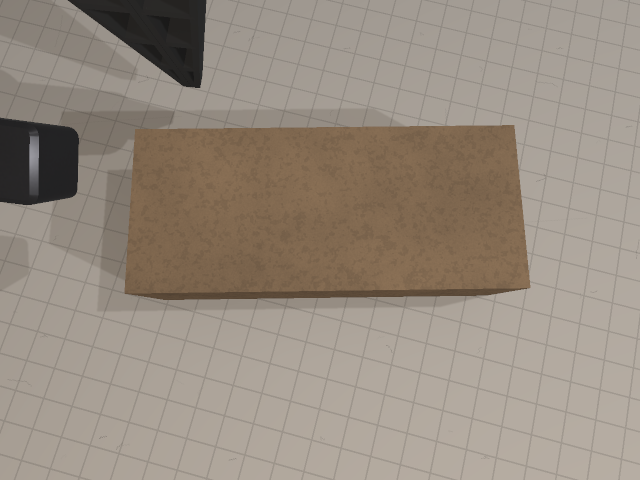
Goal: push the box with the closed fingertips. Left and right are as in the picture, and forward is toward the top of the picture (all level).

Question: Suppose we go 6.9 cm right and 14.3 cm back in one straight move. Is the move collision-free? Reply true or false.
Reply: false
